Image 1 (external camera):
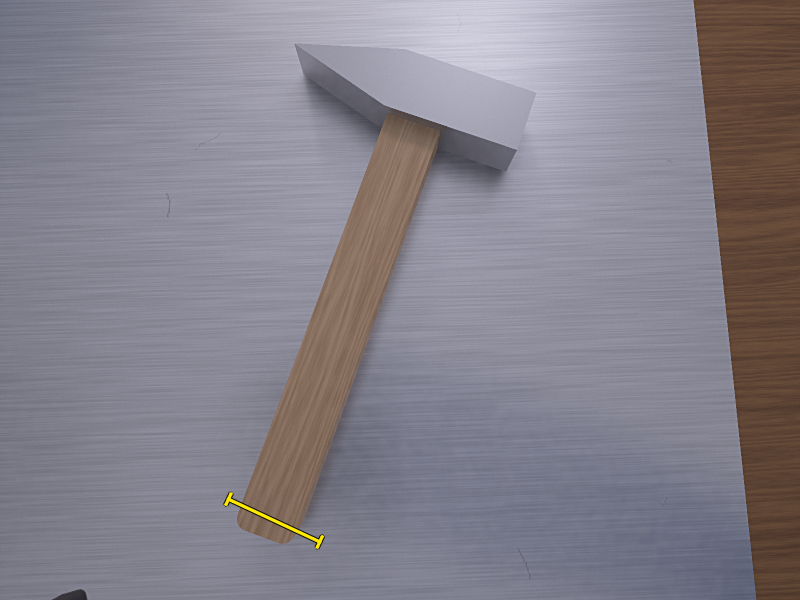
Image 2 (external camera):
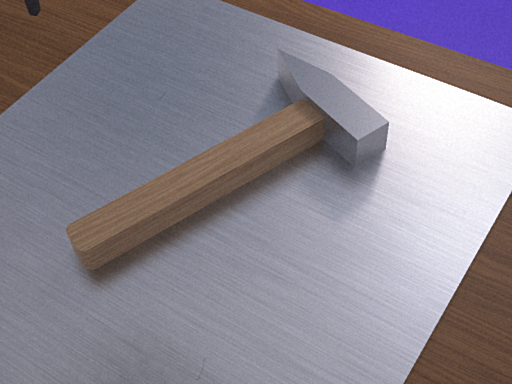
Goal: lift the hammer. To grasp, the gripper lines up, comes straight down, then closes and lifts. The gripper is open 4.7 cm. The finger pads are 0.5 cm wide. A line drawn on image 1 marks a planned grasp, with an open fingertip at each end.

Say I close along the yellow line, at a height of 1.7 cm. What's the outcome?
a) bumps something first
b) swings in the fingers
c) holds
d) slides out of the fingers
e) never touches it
b
